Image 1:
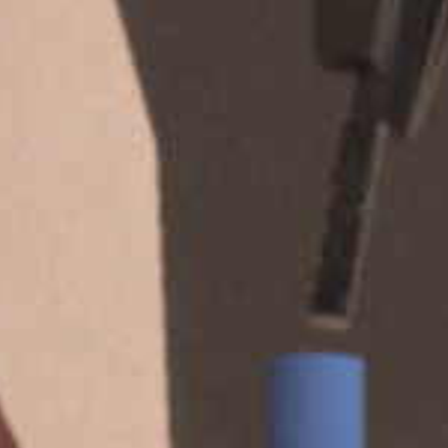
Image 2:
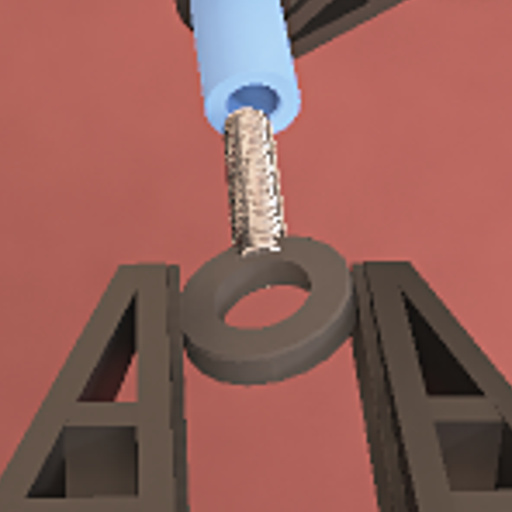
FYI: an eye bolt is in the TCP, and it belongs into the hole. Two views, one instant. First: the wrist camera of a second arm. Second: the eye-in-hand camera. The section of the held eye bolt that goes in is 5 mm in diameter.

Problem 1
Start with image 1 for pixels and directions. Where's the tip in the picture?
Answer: (326, 323)
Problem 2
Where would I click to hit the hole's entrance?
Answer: (314, 361)
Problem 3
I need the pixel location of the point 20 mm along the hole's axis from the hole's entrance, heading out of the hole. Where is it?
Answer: (314, 169)
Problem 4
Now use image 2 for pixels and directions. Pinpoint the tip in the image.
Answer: (247, 127)
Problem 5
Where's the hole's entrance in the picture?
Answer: (252, 105)
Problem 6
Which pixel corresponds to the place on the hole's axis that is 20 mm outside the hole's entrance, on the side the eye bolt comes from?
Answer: (279, 256)
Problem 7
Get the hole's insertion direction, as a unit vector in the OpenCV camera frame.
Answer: [-0.11, -0.61, 0.79]
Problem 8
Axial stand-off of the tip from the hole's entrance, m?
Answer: 0.004 m
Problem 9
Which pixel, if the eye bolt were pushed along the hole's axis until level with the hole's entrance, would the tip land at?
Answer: (242, 99)
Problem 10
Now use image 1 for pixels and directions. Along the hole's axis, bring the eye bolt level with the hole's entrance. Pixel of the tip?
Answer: (326, 362)
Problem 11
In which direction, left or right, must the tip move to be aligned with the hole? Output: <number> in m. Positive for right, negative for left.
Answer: -0.001
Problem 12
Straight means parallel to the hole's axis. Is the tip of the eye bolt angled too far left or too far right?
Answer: Too far left
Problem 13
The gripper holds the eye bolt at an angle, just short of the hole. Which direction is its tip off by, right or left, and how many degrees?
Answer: Left, 10.7 degrees
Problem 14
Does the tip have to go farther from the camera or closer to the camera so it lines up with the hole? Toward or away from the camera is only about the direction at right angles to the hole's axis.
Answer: closer
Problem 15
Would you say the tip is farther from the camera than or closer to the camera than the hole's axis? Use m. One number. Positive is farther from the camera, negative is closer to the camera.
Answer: +0.001
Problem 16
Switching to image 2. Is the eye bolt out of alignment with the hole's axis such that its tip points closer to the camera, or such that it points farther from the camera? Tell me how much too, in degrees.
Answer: farther, 10.6°
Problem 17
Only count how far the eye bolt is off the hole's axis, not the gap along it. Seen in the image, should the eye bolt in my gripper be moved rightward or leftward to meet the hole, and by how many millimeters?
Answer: Rightward, 1 mm
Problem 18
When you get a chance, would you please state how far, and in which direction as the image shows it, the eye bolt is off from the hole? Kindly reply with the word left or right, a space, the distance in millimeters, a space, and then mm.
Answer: left 1 mm
